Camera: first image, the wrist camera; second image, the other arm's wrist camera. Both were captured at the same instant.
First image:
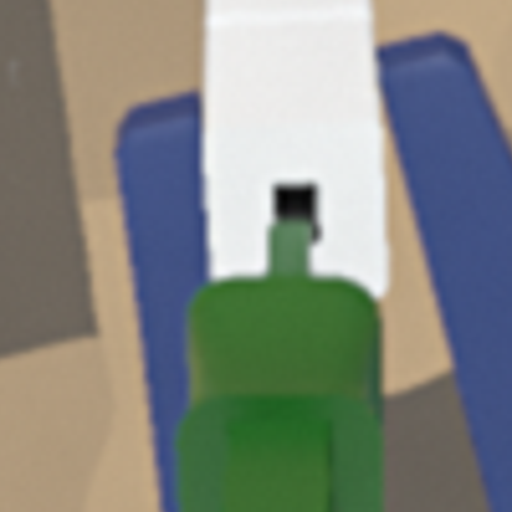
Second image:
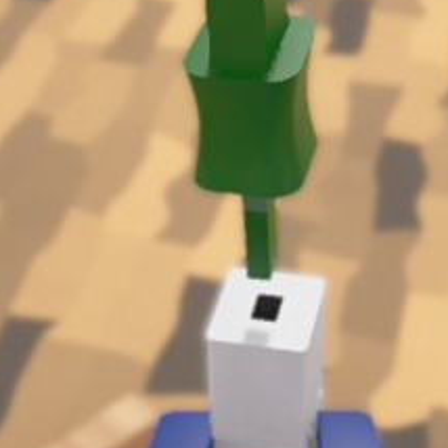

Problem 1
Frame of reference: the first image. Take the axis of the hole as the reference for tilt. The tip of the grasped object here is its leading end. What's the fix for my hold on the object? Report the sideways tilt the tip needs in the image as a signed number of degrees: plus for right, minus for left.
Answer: -2°
